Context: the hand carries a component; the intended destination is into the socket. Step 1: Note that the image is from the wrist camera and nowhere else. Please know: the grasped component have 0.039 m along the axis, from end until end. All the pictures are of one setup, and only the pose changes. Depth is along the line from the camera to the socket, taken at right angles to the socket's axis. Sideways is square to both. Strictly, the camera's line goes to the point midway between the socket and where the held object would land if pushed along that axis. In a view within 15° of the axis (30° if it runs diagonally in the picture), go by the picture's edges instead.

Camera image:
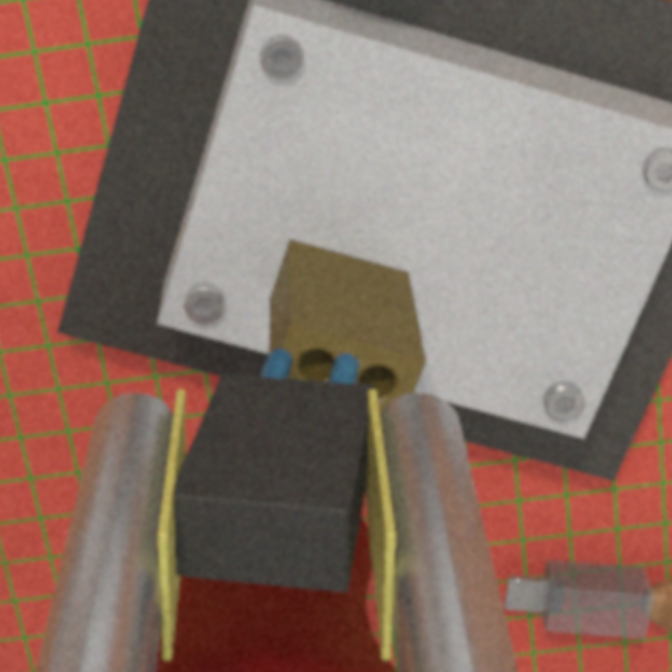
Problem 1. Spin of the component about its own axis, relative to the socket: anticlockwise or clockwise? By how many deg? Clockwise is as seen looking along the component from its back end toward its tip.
Anticlockwise, 17 degrees
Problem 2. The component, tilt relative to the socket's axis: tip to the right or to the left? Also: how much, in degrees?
Right, 9 degrees
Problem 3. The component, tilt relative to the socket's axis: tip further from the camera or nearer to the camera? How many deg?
Further, 3 degrees
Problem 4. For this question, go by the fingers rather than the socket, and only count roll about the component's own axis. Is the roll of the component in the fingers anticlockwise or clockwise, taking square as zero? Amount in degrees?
0 degrees
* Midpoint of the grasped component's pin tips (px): (313, 363)
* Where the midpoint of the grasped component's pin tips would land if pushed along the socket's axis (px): (312, 342)

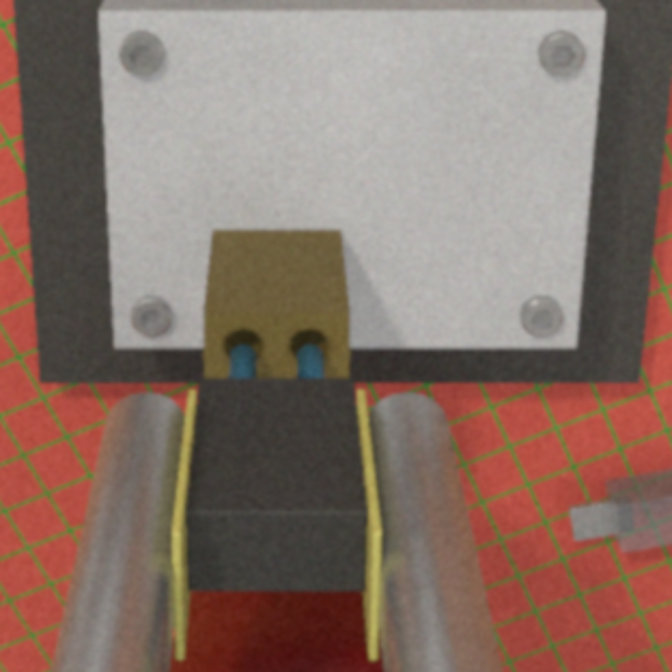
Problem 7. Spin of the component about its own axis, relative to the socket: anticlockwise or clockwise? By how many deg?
0 degrees
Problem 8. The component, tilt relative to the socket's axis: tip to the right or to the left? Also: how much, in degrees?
0 degrees
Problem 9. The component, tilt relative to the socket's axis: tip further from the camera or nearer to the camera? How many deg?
0 degrees
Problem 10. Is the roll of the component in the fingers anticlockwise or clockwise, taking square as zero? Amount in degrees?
0 degrees
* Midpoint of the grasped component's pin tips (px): (276, 356)
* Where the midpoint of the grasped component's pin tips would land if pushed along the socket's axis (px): (276, 349)

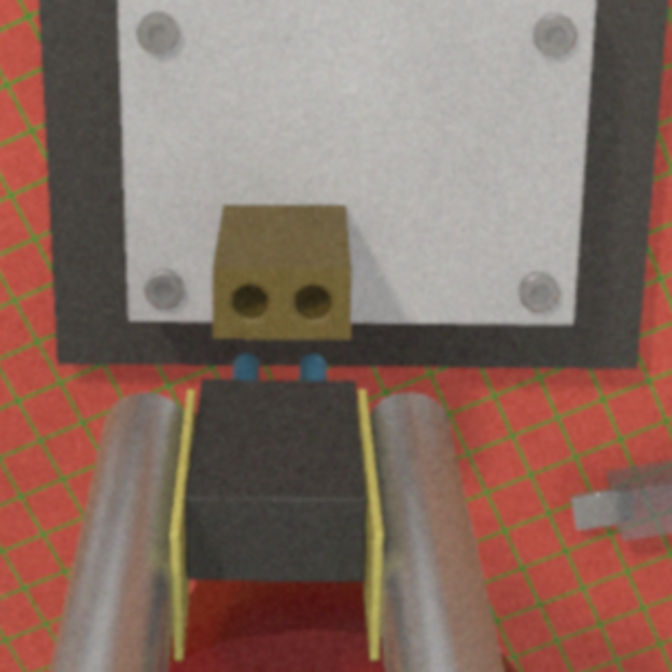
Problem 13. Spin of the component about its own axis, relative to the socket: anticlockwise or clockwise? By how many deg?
0 degrees
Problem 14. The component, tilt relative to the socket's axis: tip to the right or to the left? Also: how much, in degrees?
0 degrees
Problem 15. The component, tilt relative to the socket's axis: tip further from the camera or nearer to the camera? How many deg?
0 degrees
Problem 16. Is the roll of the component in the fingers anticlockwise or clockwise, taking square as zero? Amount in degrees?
0 degrees
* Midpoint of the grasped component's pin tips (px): (279, 366)
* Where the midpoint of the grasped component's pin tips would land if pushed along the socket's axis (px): (281, 328)

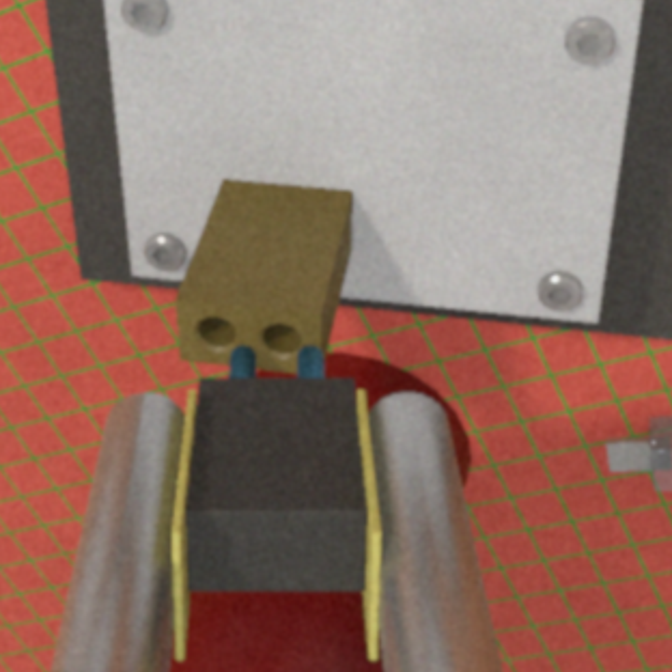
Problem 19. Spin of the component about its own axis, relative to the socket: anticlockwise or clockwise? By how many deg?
0 degrees
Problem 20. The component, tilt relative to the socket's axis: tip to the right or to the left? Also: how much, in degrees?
Left, 7 degrees
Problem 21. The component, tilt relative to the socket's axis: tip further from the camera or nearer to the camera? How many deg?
Further, 16 degrees
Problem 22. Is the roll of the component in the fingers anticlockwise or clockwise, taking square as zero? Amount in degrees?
0 degrees
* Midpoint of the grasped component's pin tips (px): (276, 356)
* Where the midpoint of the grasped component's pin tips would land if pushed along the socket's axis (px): (278, 349)

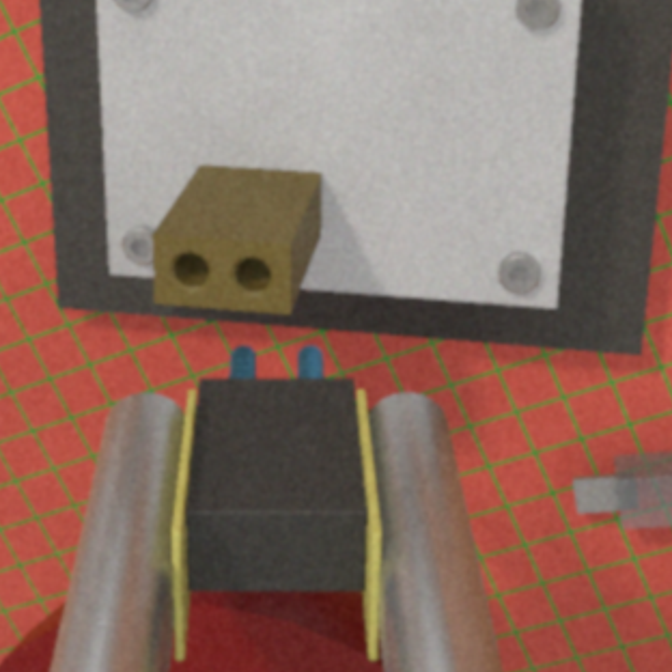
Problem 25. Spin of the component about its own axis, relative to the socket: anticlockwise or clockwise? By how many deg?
0 degrees
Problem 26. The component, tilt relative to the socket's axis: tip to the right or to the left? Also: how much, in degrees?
Left, 10 degrees
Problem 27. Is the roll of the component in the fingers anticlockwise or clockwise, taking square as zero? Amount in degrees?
0 degrees
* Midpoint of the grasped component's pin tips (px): (276, 356)
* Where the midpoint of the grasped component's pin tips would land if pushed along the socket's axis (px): (290, 320)
